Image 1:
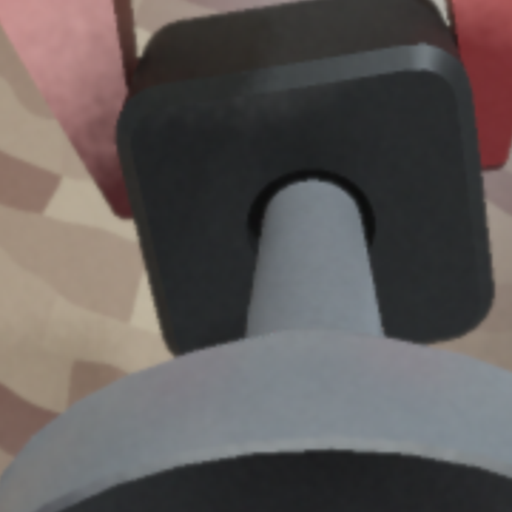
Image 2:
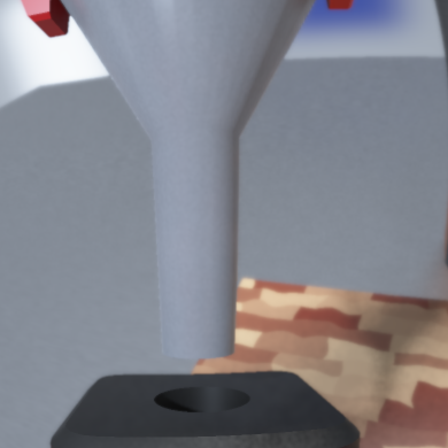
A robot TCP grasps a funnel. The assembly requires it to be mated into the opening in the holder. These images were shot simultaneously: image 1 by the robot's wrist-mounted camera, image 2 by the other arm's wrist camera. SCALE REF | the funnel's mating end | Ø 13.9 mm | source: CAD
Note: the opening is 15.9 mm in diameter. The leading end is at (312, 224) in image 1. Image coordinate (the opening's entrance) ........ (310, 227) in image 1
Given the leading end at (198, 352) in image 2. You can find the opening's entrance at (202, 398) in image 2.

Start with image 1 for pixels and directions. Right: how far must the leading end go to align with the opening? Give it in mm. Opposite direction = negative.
-0.1

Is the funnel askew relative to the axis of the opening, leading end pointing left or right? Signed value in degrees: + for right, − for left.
0.4

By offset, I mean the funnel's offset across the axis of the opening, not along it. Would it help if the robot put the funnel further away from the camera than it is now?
Yes

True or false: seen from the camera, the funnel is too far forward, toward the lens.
True
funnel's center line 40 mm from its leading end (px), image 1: (314, 435)
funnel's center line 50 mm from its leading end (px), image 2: (192, 42)
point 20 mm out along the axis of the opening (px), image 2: (200, 279)
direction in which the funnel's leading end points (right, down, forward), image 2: [0.01, 1.00, -0.09]
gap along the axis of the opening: 8.8 mm
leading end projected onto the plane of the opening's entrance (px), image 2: (198, 406)
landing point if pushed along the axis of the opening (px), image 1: (311, 191)

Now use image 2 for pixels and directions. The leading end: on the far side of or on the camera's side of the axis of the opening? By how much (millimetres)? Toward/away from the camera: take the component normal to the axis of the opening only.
camera's side, 4.9 mm
